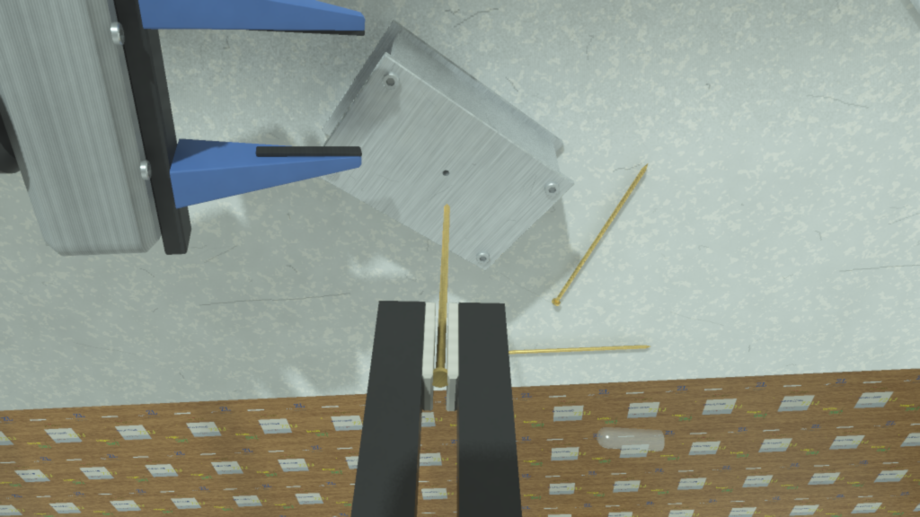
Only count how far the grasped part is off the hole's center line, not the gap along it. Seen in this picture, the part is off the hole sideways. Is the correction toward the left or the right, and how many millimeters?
Toward the left, 1 mm

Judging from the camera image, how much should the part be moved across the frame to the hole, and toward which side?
1 mm toward the left

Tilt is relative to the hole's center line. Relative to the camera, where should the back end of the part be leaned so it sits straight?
Away from the camera

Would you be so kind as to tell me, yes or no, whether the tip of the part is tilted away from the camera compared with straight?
Yes

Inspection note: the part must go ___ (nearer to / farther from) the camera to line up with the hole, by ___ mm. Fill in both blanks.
Farther from, 2 mm

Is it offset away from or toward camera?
Toward
